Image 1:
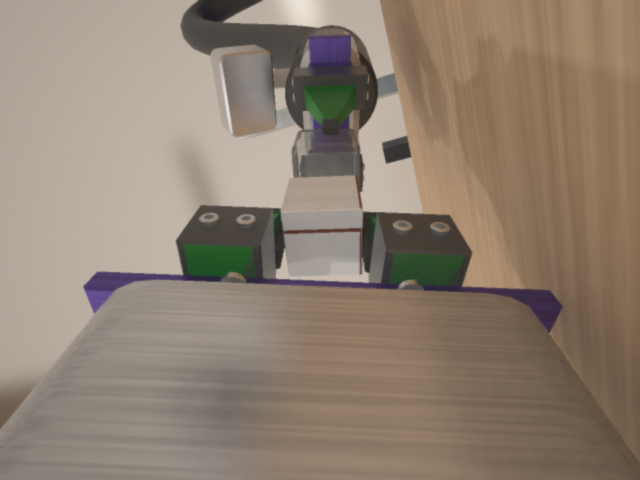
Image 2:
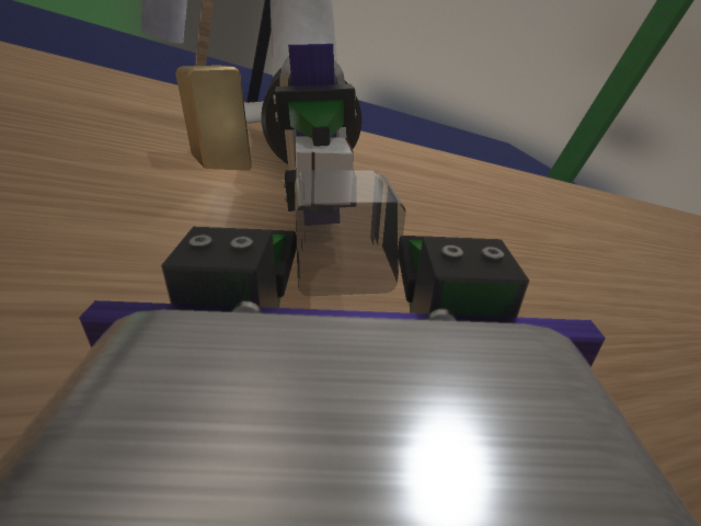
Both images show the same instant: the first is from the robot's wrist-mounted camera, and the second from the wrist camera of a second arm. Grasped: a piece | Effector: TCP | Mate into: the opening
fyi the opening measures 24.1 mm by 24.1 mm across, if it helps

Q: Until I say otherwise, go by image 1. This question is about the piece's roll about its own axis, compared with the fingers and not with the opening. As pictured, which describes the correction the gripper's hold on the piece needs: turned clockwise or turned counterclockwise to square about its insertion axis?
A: It needs to be turned clockwise.

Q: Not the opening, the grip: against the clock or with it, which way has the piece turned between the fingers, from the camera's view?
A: against

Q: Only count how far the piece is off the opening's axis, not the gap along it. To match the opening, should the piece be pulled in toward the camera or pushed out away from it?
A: Pushed out
